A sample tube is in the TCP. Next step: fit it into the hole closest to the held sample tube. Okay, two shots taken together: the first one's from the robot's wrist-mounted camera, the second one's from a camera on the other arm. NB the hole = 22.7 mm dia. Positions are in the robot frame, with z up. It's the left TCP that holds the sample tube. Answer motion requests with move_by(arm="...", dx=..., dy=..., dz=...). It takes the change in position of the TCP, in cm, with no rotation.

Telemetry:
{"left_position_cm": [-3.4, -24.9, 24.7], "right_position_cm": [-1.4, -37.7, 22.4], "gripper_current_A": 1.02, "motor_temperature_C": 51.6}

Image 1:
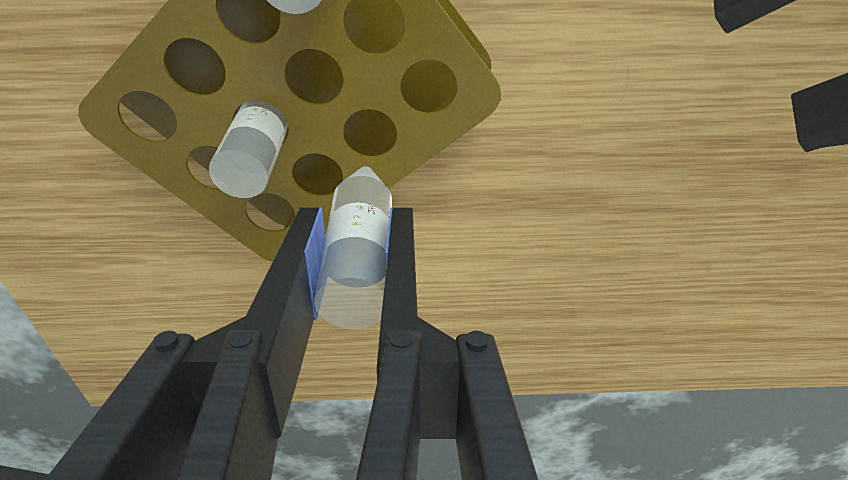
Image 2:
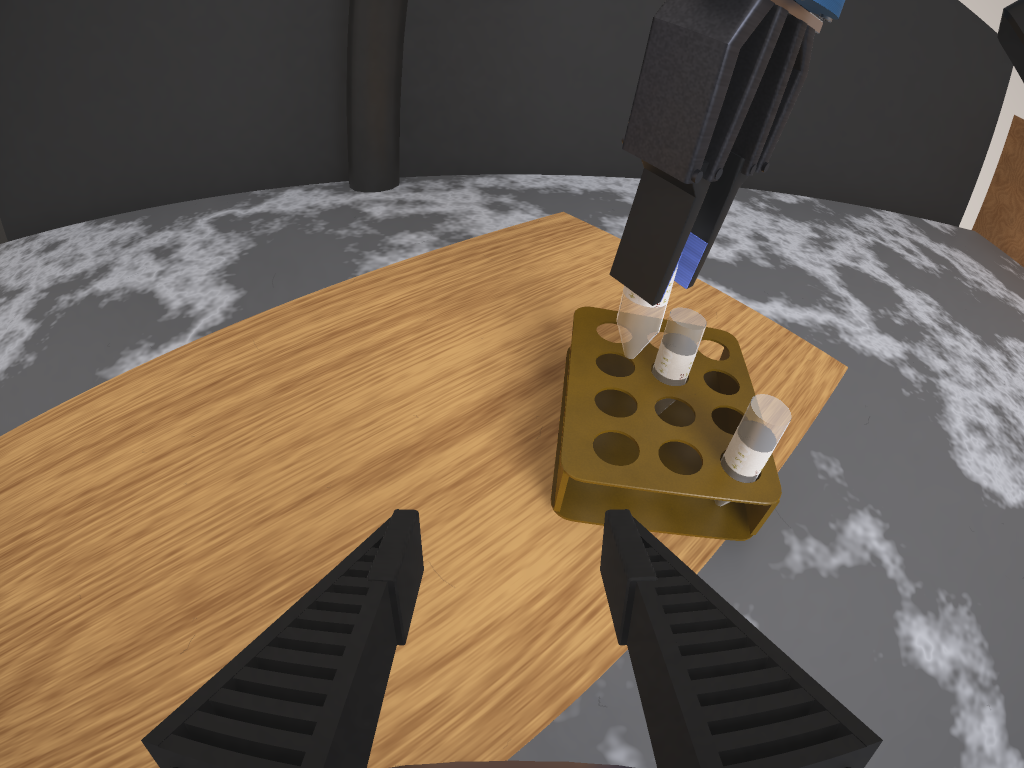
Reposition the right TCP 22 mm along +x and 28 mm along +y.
move_by(arm="right", dx=2.2, dy=2.8, dz=0.0)
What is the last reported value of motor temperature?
51.6 C
